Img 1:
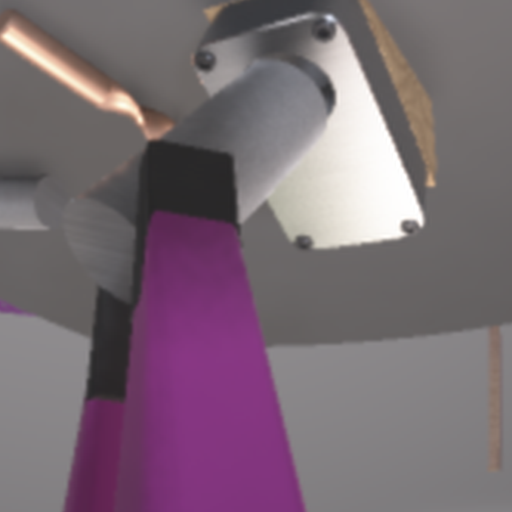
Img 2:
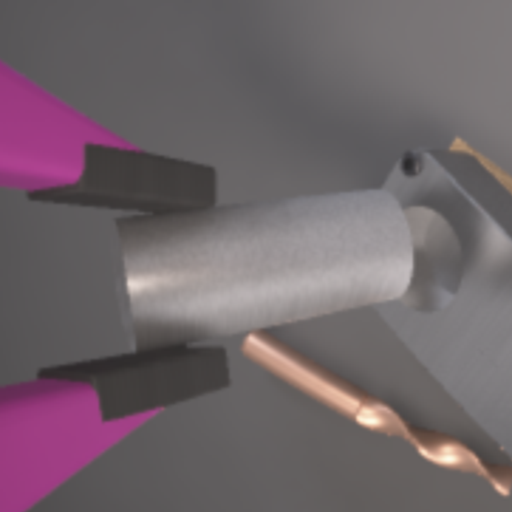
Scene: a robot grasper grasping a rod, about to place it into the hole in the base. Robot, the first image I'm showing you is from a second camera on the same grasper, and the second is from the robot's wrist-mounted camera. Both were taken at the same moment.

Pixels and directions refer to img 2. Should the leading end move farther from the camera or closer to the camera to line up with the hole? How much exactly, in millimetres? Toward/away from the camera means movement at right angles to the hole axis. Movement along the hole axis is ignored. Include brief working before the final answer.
Img 2: leading end at (383, 244), hole at (419, 259)
Img 1: leading end at (281, 106), hole at (287, 94)
Let g be the gap along the axis, d the offset away from img 2's camera, and s the offset downward in img 2
s ≈ -6.0 mm
In img 2 it looks 8.5 mm out along the axis: 0.63 g + 0.78 d + 0.02 s = 8.5
In img 1 it looks -0.4 mm across the axis (right is positive): -1.0 d - 0.01 s = -0.4
Solving: g = 13.1 mm, d = 0.5 mm
Final answer: Closer, 0.5 mm
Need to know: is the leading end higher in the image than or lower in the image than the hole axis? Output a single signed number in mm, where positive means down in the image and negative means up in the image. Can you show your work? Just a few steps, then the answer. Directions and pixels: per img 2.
Leading end at (383, 244), hole at (419, 259)
Gap along the axis ≈ 13.0 mm
Pushed straight in, it lands at (413, 238)
Its miss has a component of 21.8 px up in the image
Scale that way ≈ 3.65 px/mm
Offset = 21.8 / 3.65 = 6.0 mm
Final answer: -6.0
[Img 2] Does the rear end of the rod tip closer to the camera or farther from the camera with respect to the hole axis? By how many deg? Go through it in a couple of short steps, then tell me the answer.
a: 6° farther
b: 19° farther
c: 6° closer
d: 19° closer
If it were straight, the rod would be seen about 42° from end-on
It's seen about 61° from end-on
Its rear end leans 61 - 42 = 19° farther from the camera, so its leading end points closer to the camera
Final answer: b
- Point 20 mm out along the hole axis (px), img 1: (271, 138)
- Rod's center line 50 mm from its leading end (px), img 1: (168, 207)
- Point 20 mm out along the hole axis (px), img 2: (372, 270)
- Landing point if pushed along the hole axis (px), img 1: (290, 78)
